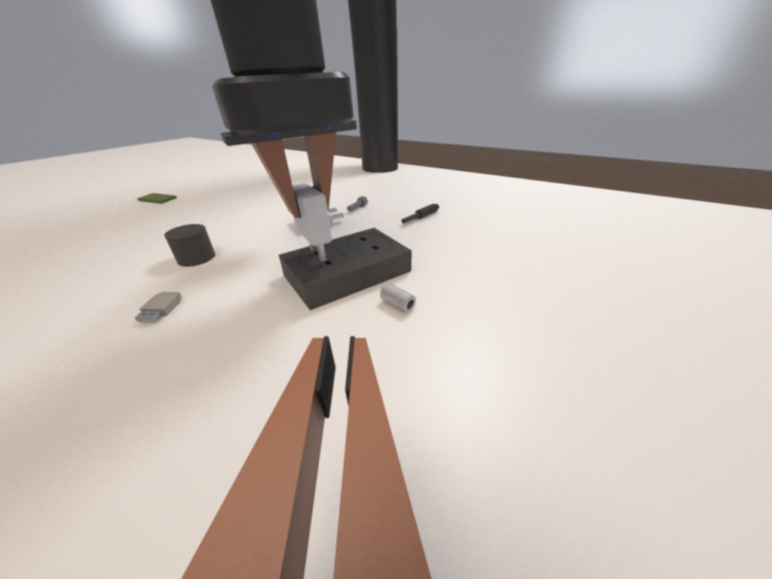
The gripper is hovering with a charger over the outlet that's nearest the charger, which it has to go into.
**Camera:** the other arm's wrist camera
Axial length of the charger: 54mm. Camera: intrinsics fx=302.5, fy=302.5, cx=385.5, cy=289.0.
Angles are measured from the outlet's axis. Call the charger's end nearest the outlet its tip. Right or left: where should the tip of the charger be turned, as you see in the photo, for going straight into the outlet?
left
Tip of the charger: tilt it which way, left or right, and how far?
2° to the left
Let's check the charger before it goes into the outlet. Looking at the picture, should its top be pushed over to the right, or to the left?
Right
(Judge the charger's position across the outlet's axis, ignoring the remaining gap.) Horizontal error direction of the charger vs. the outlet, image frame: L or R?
L
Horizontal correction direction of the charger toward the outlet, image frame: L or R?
R
